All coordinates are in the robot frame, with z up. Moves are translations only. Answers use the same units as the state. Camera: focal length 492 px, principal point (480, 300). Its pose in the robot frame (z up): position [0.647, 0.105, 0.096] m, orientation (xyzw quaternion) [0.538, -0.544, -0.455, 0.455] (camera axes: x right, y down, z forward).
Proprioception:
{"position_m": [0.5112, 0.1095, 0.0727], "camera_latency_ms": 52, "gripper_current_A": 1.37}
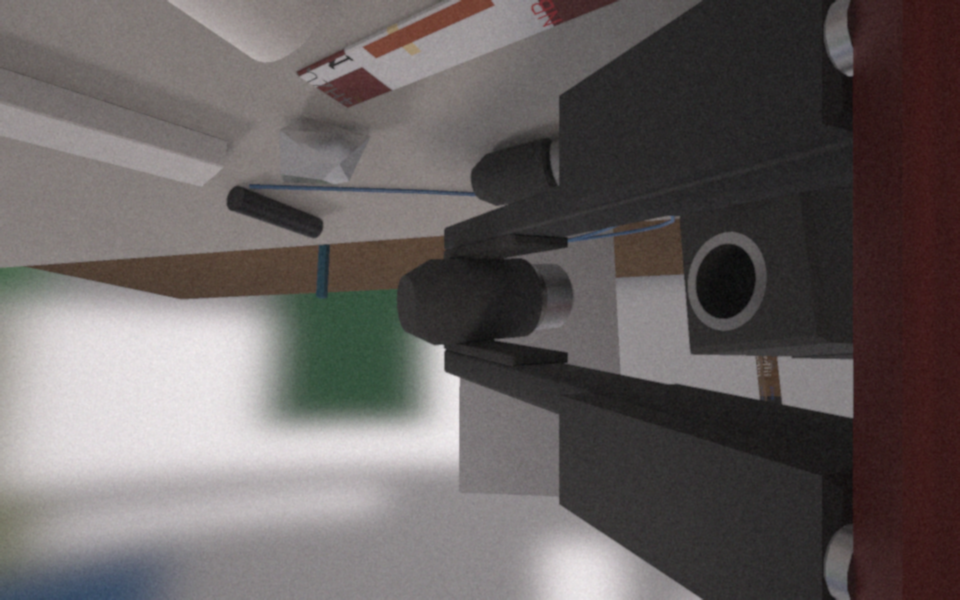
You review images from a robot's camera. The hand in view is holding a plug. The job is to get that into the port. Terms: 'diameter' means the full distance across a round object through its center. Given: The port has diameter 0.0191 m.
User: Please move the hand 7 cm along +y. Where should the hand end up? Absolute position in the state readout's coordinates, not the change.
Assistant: [0.5112, 0.1795, 0.0727]
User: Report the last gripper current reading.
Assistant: 1.37 A
